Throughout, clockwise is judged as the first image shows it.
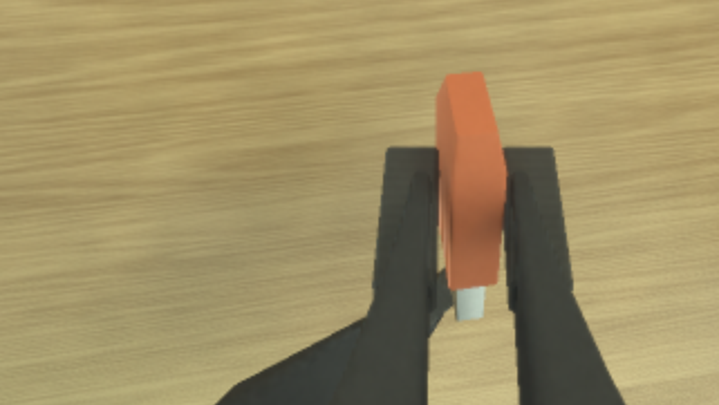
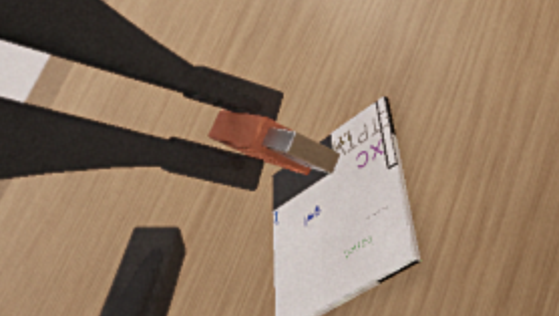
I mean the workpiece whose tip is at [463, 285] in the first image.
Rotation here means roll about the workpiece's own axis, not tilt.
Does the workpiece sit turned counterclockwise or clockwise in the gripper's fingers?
counterclockwise
